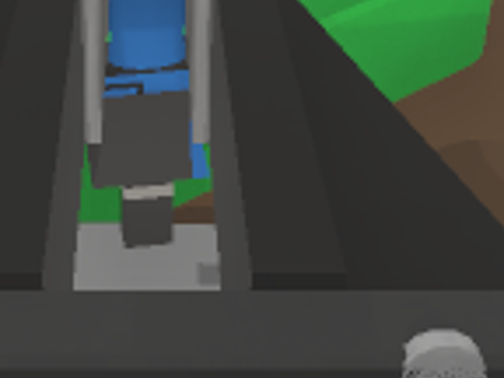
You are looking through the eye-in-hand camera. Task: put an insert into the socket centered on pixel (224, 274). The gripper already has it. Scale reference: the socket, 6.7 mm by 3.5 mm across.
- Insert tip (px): [147, 237]
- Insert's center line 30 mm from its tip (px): [147, 39]
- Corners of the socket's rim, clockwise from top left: [197, 263], [249, 263], [251, 286], [198, 285]
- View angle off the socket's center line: 41°
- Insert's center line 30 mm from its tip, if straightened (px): [150, 58]
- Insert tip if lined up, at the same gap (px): [224, 272]
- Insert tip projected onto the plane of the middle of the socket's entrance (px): [146, 240]
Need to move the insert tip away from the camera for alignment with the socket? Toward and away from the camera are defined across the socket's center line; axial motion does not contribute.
No
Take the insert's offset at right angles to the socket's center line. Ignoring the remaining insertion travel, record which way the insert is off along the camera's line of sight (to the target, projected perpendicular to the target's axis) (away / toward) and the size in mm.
Away, 5 mm
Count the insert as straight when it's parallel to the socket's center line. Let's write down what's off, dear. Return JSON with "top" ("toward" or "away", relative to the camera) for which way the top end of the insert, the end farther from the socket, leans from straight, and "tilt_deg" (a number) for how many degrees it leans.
{"top": "away", "tilt_deg": 8}
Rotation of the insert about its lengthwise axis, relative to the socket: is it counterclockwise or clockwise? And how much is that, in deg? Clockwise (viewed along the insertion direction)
Counterclockwise, 9°
